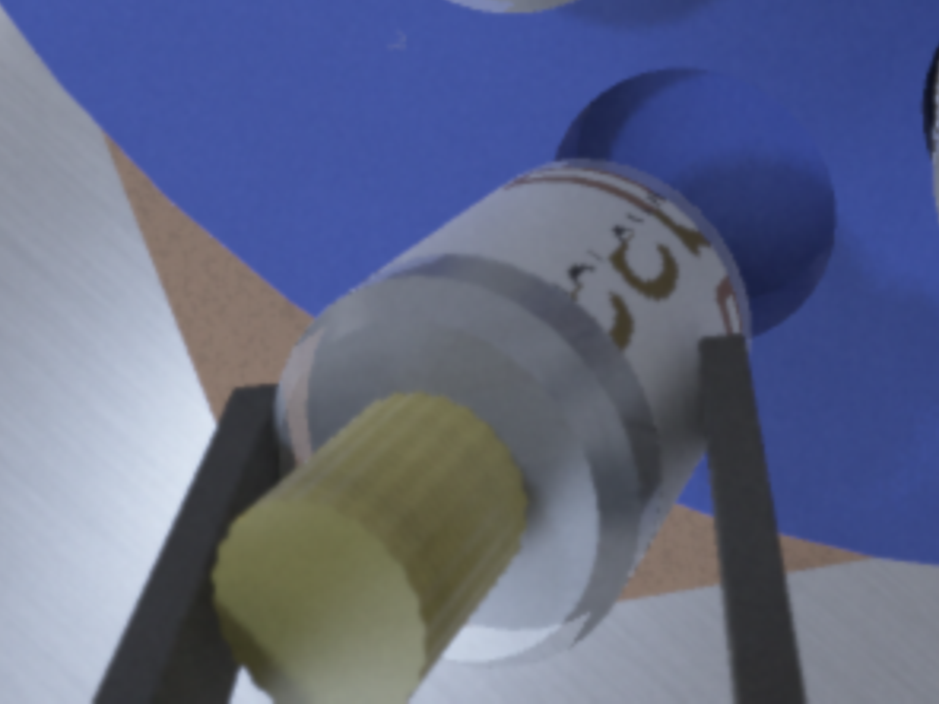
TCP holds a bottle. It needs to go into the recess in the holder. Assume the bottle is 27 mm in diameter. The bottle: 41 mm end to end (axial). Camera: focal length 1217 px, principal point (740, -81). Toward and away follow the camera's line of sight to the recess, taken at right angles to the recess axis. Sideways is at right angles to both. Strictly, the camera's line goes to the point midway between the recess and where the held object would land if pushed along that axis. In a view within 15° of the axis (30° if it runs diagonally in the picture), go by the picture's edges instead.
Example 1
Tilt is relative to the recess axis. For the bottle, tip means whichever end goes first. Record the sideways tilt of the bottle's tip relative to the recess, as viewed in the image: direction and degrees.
Right, 7°
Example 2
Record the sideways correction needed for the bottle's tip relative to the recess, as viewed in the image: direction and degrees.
Left, 7°
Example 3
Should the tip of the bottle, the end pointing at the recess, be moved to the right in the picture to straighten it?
No
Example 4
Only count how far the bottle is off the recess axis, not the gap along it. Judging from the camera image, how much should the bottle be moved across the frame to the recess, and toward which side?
2.5 mm toward the right
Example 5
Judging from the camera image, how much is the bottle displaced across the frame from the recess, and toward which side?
2.5 mm toward the left
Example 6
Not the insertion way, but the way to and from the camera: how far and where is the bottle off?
2.3 mm too far from the camera
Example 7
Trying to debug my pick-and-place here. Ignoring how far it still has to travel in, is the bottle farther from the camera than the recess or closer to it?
Farther
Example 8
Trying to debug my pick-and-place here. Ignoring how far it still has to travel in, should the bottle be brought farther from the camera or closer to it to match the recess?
Closer
